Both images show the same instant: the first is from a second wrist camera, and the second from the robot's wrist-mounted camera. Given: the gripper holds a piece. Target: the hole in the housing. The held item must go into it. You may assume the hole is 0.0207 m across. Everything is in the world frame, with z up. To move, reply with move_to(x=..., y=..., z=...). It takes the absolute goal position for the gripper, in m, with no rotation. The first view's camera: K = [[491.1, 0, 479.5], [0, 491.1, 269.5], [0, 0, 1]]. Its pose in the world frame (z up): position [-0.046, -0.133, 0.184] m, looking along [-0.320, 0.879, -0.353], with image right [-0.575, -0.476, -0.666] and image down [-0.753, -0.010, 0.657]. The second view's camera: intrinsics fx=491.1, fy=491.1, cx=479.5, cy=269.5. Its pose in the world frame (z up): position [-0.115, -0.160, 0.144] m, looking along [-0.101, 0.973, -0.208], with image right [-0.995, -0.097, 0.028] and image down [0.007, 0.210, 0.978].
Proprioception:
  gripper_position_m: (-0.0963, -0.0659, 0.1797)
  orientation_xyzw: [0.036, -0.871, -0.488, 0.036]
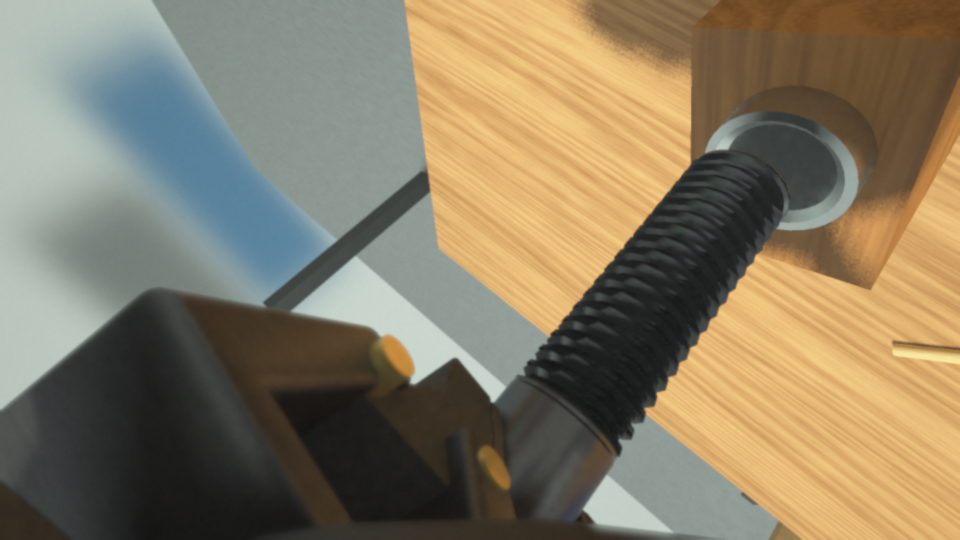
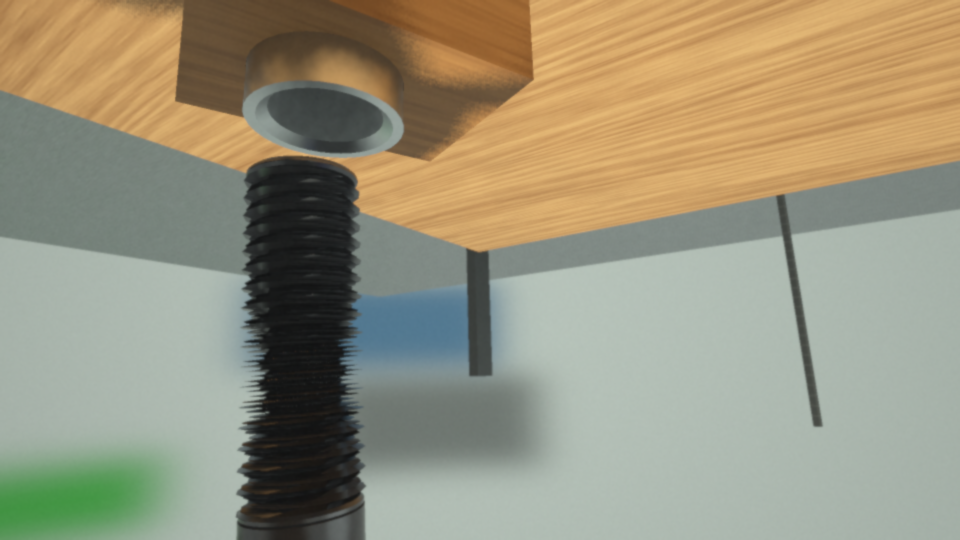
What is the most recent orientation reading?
[0.036, -0.871, -0.488, 0.036]
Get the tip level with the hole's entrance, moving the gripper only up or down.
move_to(x=-0.0963, y=-0.0659, z=0.1699)
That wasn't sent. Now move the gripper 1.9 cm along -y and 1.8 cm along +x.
move_to(x=-0.0783, y=-0.0849, z=0.1797)
